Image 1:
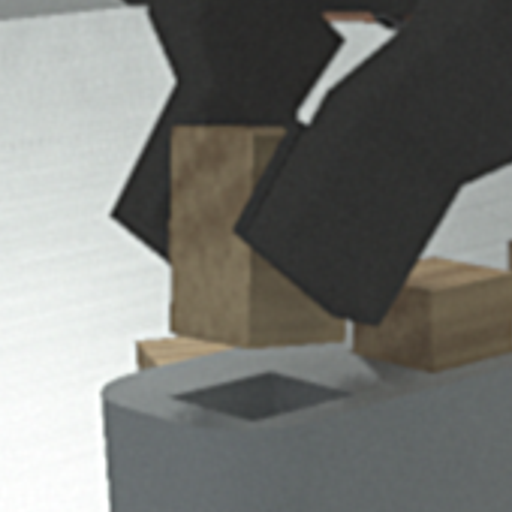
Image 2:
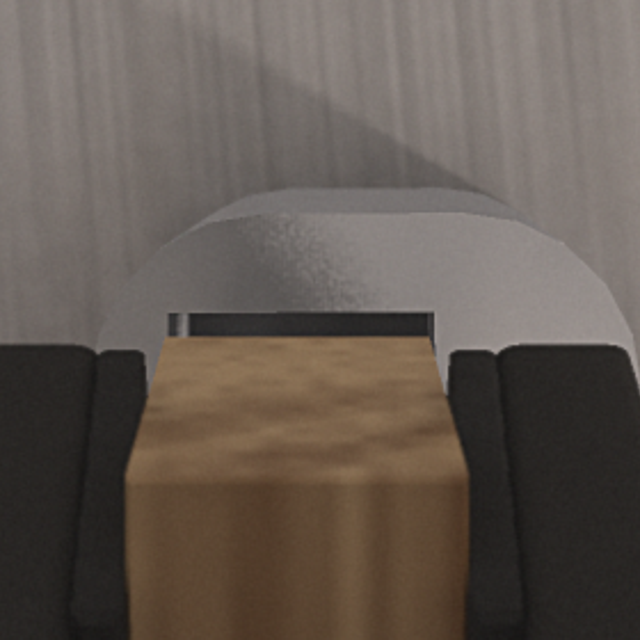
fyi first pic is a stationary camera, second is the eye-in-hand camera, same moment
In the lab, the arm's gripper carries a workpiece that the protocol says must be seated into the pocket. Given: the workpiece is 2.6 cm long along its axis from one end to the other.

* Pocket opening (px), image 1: [261, 395]
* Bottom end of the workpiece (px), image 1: [257, 338]
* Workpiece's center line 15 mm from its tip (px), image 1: [260, 220]
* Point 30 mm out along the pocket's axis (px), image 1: [250, 162]
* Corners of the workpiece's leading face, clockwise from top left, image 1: [168, 334], [266, 327], [345, 342], [247, 350]
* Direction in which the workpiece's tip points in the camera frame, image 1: [-0.05, 0.98, 0.21]
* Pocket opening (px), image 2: [301, 447]
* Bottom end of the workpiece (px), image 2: [297, 465]
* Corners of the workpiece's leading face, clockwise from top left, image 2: [165, 336], [428, 336], [427, 592], [166, 592]
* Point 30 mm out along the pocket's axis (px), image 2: [278, 561]
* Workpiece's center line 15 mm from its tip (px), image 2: [297, 556]
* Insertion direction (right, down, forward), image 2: [0.04, 0.04, 1.00]
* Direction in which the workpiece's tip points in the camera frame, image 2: [0.00, -0.08, 1.00]
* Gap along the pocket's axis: 8 mm
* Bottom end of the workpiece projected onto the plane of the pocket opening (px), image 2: [301, 442]
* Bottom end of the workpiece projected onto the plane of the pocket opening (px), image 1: [259, 396]

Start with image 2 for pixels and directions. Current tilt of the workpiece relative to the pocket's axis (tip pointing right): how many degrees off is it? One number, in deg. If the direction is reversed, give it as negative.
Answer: -2.3

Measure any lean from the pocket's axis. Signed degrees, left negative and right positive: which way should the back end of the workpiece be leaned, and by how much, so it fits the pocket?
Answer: -2.3°

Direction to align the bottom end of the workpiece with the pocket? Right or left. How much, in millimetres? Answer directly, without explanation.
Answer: 0 mm

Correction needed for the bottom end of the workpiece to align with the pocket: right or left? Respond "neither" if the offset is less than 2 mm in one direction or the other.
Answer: neither

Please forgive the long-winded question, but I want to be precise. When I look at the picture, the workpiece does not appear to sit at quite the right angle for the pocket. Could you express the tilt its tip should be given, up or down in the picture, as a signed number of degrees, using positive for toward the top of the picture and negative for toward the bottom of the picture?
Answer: -7.2°
